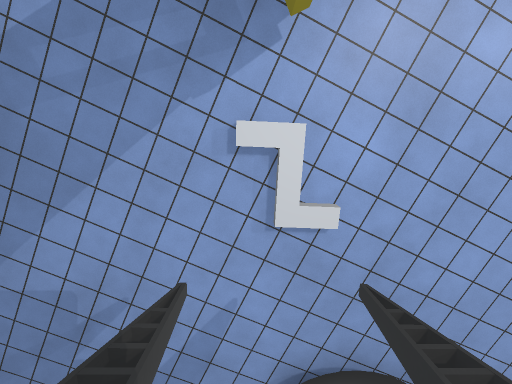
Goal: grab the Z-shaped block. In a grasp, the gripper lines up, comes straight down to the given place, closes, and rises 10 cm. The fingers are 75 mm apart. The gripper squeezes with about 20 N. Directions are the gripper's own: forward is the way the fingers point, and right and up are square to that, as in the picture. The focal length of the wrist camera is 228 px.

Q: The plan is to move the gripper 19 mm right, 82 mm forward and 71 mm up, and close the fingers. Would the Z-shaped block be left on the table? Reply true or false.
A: true
